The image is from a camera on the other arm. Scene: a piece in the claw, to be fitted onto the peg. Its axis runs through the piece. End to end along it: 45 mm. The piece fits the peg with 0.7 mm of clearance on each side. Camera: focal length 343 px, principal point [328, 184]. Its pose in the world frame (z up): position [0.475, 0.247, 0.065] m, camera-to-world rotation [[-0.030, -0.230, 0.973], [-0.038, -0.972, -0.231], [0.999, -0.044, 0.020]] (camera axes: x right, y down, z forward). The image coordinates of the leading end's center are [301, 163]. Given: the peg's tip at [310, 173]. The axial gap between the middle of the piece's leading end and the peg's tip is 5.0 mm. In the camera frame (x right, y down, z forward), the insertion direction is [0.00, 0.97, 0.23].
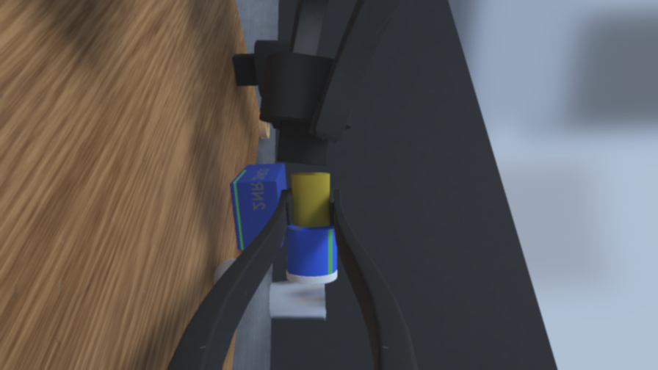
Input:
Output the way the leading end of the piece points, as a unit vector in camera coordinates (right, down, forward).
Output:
[-0.09, 0.99, 0.06]

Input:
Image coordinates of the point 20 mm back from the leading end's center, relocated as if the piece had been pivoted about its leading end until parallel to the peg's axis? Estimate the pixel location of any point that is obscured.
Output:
[300, 120]

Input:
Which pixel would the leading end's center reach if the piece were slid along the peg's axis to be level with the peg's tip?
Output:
[301, 173]

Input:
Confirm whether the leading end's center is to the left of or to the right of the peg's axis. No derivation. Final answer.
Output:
left

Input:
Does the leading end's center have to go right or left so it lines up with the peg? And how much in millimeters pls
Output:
right, 4.3 mm

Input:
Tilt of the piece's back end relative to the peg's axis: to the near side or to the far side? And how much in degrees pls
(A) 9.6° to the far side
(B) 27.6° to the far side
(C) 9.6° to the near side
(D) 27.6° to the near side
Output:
A

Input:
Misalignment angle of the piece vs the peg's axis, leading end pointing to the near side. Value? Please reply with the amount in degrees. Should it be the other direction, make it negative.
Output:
9.6

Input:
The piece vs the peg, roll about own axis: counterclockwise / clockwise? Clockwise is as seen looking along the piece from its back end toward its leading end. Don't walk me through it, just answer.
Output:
counterclockwise

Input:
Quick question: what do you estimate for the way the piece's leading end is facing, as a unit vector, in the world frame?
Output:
[-0.17, -0.98, -0.13]

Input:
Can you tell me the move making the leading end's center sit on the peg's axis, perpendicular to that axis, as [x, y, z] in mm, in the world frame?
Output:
[0.0, -0.2, 4.3]

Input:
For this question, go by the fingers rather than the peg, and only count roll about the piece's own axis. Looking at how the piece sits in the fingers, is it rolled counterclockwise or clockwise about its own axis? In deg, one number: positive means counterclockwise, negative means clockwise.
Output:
-19.6

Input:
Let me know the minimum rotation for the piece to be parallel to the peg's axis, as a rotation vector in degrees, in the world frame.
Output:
[-6, 0, 10]

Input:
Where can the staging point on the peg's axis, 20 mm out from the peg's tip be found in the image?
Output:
[310, 131]

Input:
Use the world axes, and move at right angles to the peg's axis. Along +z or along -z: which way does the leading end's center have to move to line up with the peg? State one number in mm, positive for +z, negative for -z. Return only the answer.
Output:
4.3

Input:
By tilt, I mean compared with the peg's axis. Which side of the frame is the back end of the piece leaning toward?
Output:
Right

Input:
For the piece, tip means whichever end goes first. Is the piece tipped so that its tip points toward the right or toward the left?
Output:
Its tip points toward the left.

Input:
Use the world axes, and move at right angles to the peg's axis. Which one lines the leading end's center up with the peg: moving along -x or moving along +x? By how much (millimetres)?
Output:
Can't tell exactly from this view: somewhere between 7.0 mm -x and 4.0 mm +x. I'd look again from closer, or from another side.
